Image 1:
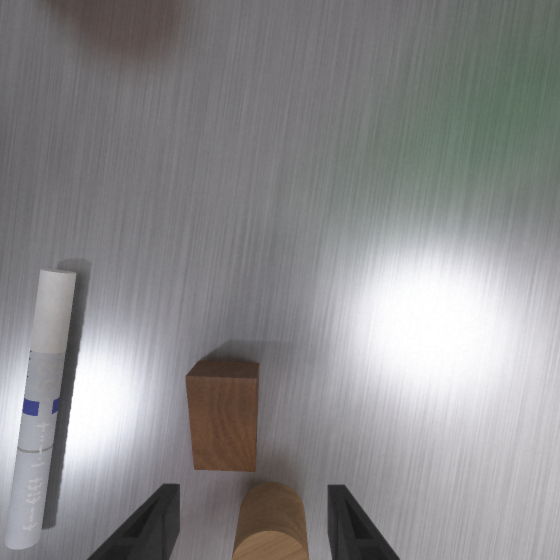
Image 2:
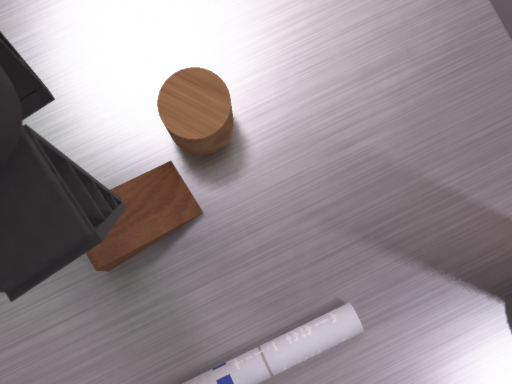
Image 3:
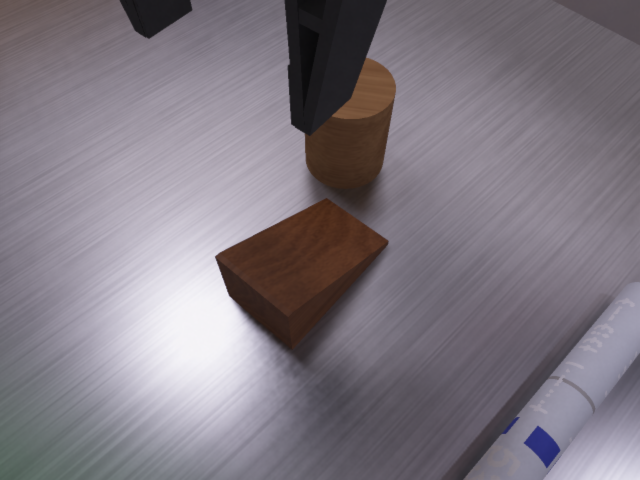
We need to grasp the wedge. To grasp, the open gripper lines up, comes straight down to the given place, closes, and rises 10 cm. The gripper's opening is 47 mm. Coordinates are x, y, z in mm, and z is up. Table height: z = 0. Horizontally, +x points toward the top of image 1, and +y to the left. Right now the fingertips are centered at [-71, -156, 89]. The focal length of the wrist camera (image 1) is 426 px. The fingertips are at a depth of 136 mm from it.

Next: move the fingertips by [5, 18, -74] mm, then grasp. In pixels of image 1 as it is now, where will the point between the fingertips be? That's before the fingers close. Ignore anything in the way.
[226, 411]

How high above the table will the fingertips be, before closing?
15 mm

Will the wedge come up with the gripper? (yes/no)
yes

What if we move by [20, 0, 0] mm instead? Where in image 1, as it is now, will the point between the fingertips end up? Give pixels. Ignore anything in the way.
[253, 446]
